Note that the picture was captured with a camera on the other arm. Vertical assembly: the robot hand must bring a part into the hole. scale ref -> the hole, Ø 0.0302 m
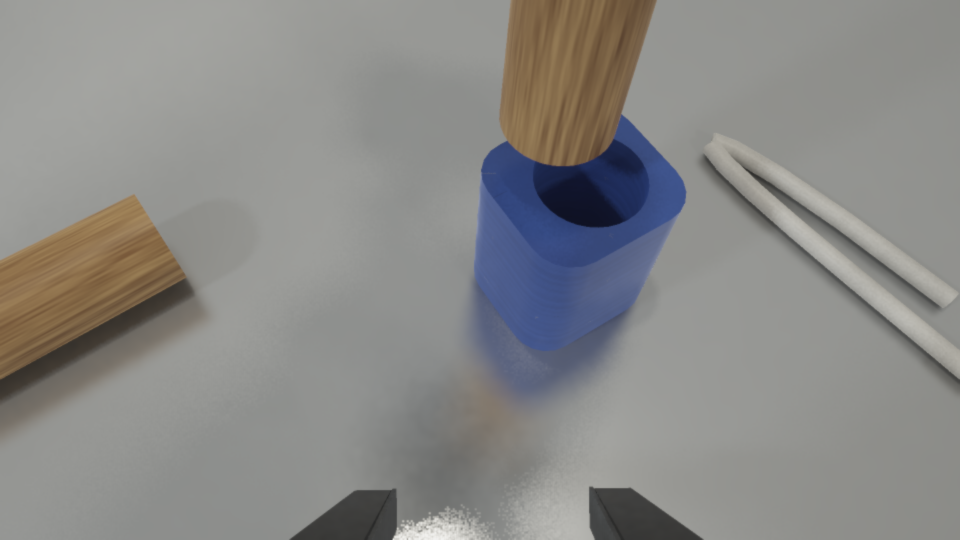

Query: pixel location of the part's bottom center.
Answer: [557, 119]
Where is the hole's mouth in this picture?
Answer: [591, 178]
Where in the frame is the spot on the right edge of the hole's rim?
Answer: [648, 191]
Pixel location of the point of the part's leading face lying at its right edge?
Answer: [615, 132]
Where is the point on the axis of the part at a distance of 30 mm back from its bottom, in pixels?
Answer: [577, 21]
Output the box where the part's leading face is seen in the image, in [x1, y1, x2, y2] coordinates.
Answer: [499, 75, 616, 165]
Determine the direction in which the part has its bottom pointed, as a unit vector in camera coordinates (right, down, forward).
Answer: [-0.04, 0.49, 0.87]
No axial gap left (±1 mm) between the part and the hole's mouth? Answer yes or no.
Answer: no
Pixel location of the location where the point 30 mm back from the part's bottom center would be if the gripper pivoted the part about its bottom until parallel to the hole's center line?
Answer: [577, 21]
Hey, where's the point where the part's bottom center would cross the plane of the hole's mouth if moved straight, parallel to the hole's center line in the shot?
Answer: [549, 161]
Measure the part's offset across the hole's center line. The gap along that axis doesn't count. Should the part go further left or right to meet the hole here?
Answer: right
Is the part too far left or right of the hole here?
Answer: left
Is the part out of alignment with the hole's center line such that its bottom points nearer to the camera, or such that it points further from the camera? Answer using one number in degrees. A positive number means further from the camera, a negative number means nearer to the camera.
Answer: 0
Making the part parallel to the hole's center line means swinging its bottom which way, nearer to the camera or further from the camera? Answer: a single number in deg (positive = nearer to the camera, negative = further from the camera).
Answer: 0
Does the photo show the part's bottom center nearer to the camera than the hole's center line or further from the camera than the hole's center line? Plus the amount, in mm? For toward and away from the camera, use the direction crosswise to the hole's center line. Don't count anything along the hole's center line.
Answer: further, 2.2 mm
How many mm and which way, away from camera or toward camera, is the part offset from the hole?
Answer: 2.2 mm away from the camera.
